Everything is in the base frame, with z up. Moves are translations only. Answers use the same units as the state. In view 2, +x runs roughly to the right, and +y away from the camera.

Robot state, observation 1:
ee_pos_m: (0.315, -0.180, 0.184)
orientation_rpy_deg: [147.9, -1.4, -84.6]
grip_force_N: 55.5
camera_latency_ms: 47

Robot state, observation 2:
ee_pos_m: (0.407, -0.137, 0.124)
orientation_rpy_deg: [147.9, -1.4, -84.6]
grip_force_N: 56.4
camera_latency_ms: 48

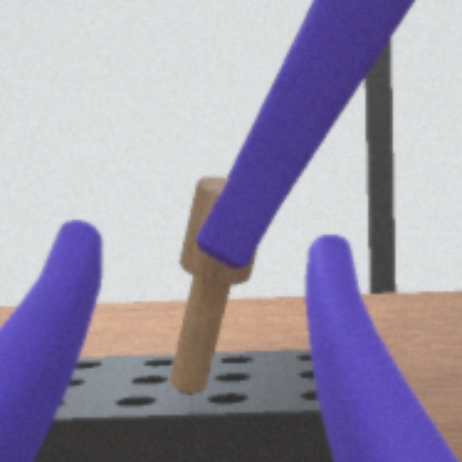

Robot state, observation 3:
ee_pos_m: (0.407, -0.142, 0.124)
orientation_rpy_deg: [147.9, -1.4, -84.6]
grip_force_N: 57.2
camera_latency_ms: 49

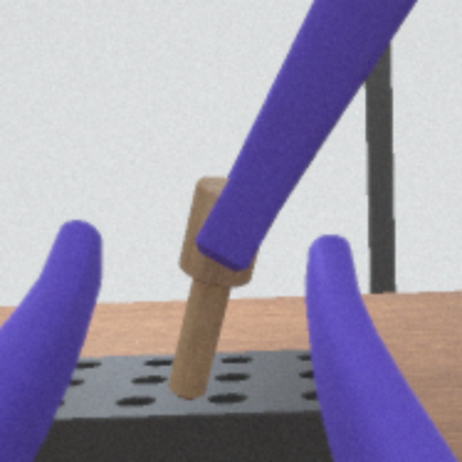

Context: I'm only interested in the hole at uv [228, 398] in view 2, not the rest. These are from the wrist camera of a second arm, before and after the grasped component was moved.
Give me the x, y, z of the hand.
(0.407, -0.142, 0.124)
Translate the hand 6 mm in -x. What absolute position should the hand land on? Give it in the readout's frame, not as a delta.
(0.401, -0.142, 0.124)
